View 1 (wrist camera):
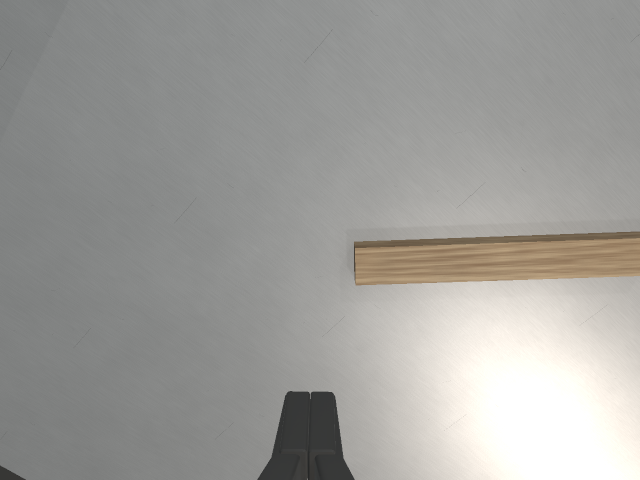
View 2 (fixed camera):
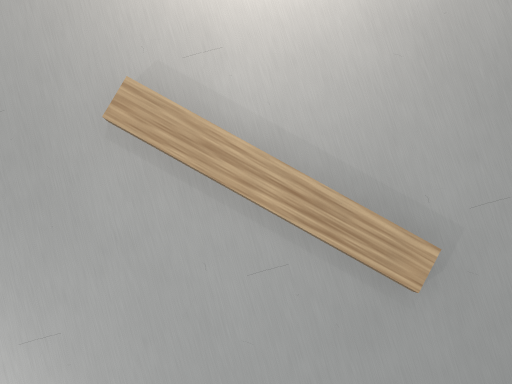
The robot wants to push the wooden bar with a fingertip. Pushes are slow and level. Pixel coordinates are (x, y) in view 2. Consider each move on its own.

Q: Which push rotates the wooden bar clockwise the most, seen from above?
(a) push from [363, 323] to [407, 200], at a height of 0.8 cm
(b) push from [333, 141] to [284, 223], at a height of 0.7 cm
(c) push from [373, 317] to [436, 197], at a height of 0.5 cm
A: (b)
